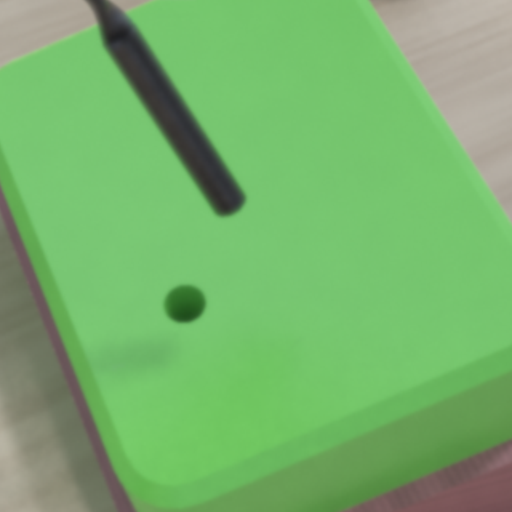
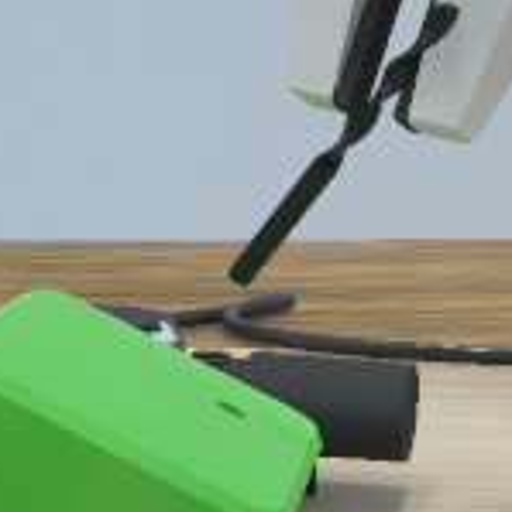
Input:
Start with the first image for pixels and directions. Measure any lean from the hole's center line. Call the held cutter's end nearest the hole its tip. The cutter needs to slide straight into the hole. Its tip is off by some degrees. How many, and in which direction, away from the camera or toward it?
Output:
22 degrees, toward the camera.
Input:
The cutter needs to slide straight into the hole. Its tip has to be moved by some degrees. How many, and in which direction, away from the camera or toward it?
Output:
22 degrees, away from the camera.
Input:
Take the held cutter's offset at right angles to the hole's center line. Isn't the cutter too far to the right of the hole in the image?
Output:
Yes
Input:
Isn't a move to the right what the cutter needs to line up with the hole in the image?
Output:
No
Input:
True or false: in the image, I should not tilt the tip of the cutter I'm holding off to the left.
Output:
False
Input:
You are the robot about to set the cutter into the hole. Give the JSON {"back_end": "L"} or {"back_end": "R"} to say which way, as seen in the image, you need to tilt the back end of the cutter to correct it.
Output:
{"back_end": "R"}
